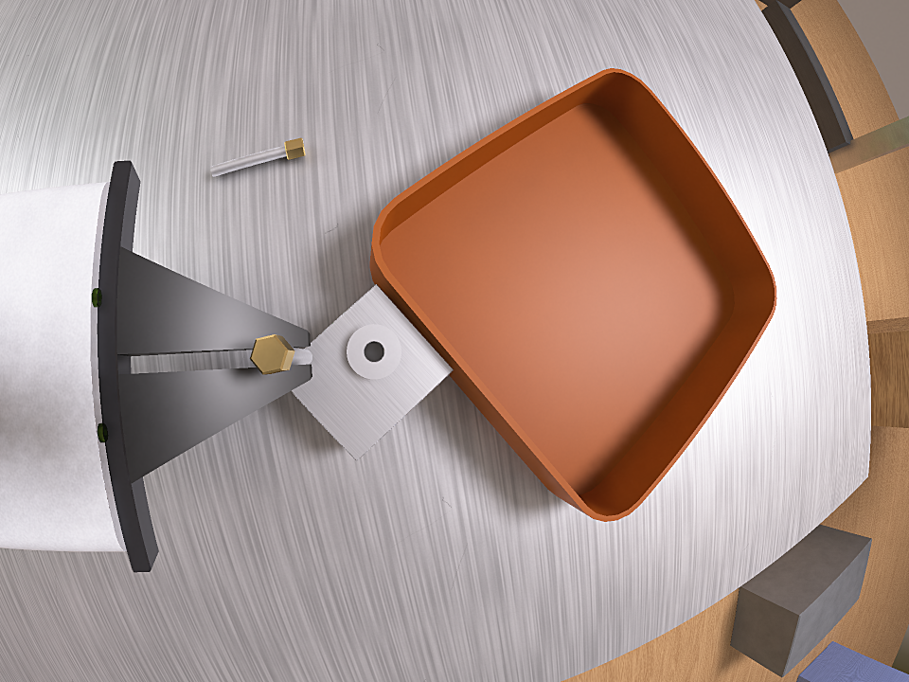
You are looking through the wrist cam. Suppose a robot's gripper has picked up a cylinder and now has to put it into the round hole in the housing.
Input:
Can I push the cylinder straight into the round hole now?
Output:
Not yet. Tilt the cylinder's top 3.8° right, pivoting on its tip. Shift the cylinder 22.8 mm right and 2.1 mm up in the image. Then slide it straight in.

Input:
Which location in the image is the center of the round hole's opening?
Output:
x=374, y=351

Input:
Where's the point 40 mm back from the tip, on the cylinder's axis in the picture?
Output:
x=271, y=354

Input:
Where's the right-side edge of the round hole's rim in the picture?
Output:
x=384, y=351

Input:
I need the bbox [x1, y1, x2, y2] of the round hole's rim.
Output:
[364, 341, 384, 361]

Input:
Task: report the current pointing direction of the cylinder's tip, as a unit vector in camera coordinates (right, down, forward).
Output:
[-0.15, 0.05, 0.99]

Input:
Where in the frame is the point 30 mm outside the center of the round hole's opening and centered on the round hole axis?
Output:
x=377, y=348

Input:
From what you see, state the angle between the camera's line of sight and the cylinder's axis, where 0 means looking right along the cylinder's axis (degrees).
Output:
11.7°

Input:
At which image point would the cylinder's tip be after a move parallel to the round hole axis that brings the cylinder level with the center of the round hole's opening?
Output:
x=306, y=357

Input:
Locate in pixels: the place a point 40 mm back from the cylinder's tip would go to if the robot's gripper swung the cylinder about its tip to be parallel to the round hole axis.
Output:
x=282, y=354
